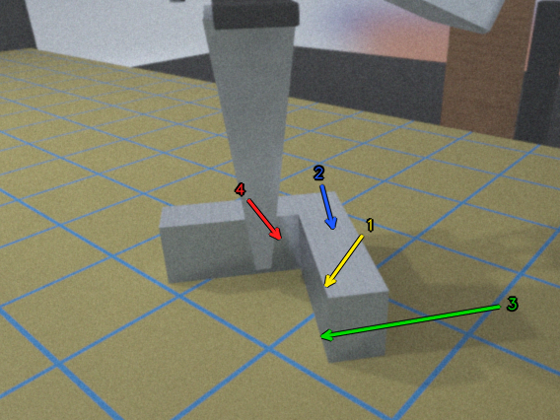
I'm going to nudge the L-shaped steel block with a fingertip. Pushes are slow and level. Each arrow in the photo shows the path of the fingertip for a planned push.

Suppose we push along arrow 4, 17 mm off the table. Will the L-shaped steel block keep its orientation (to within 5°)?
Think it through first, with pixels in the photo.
The push goes from [248, 200] to [278, 237].
In the photo, it goes mostly down.
The center of mass is at [288, 253]. Projected to the push's height, it's at [288, 248].
The push's line passes through the center of mass.
Pushing down, through the center of mass, slides it with almost no turn.
Answer: Yes
